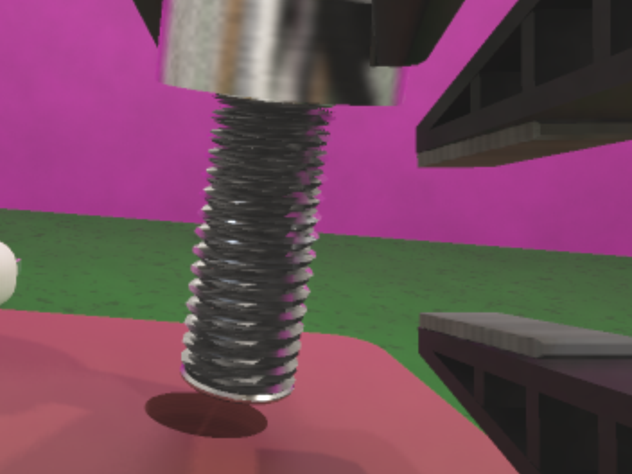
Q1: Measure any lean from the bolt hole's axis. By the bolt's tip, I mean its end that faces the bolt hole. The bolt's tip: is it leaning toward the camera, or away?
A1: away

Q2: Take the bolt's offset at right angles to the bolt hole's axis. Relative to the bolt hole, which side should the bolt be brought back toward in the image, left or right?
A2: Left

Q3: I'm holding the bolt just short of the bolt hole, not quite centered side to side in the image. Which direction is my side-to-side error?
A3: Rightward.

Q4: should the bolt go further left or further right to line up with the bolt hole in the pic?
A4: further left
